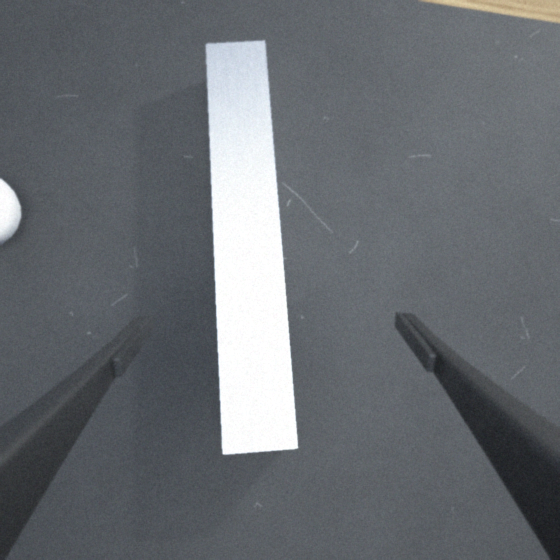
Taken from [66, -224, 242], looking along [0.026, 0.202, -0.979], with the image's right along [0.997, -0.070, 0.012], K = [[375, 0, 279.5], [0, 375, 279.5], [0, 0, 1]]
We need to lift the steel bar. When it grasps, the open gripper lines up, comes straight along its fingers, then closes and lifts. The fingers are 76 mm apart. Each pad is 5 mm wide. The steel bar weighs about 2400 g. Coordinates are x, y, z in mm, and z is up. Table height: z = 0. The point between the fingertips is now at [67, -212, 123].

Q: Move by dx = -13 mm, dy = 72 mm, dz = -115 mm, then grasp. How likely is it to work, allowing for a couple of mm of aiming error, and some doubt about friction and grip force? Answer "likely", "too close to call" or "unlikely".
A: too close to call

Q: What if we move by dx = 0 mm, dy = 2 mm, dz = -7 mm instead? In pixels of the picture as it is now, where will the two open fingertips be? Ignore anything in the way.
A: [160, 317] and [386, 315]

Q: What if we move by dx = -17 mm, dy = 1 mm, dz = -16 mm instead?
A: [119, 326] and [332, 324]

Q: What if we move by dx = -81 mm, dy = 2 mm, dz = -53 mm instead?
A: [9, 341] and [179, 339]
